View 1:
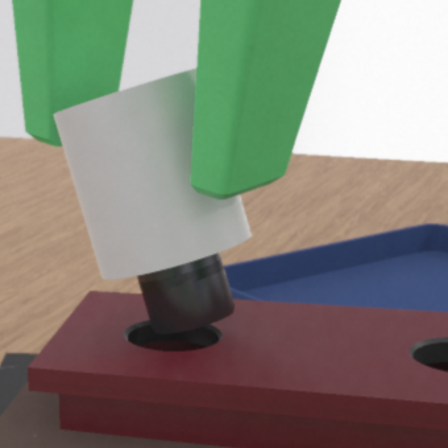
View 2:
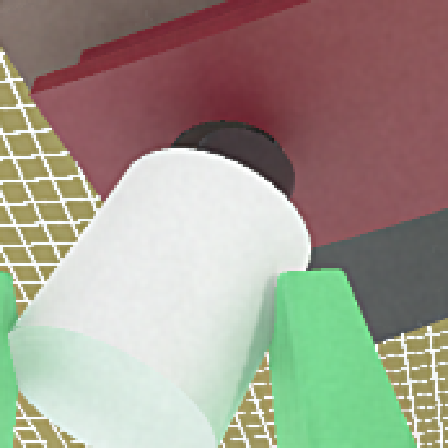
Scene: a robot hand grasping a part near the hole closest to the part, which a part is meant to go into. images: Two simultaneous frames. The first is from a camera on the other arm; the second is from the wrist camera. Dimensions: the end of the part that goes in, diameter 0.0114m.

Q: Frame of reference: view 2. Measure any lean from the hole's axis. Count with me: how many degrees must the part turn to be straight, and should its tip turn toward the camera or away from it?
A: 3 degrees, away from the camera.
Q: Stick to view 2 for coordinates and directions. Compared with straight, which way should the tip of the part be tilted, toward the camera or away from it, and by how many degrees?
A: Away from the camera, 3°
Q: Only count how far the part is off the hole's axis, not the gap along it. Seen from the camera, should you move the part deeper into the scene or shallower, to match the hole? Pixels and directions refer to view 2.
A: Deeper
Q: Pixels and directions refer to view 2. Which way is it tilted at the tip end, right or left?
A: right
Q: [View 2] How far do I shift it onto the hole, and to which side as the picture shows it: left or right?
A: 2.2 mm to the left
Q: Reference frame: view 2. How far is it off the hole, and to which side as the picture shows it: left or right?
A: 2.2 mm to the right
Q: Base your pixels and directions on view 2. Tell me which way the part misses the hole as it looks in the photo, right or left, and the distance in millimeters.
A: Right, 2.2 millimeters
